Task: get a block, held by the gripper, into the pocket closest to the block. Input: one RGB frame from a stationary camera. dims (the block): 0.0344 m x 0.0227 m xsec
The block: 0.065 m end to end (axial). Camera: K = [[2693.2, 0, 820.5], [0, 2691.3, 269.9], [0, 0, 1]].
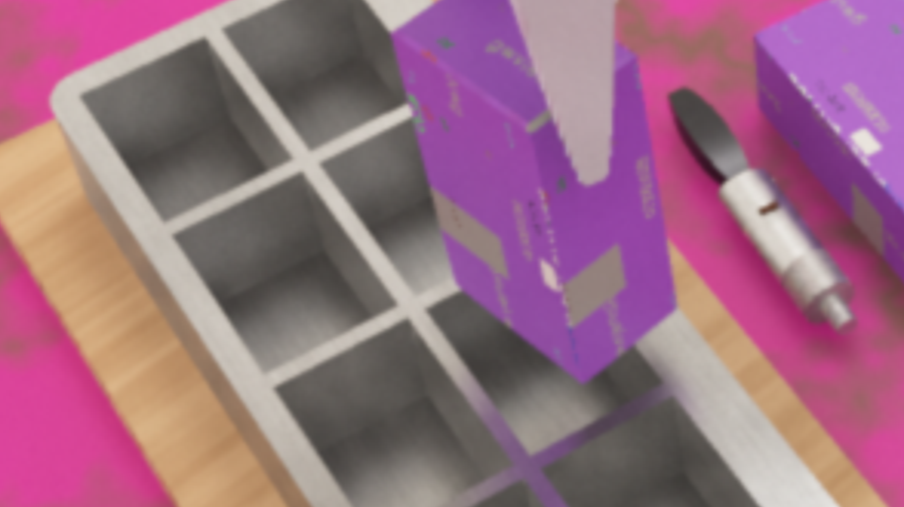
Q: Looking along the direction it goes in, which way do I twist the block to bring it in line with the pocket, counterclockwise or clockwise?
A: Twist it 12° clockwise.

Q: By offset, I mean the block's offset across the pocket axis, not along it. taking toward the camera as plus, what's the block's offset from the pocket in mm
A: -2 mm

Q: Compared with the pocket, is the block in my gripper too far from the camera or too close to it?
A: It's too far from the camera.

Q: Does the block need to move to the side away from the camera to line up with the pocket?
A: No

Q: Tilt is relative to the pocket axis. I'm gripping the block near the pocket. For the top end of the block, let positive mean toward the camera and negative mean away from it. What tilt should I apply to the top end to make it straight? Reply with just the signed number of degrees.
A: 4

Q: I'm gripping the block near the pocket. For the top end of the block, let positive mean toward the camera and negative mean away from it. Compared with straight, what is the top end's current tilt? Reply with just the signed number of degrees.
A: -4

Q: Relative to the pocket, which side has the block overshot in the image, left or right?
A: Right

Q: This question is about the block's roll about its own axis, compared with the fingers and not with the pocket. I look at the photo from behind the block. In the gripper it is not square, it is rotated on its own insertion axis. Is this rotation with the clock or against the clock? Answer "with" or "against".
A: against

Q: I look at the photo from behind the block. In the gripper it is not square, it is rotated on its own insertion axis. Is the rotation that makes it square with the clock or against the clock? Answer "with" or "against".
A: with
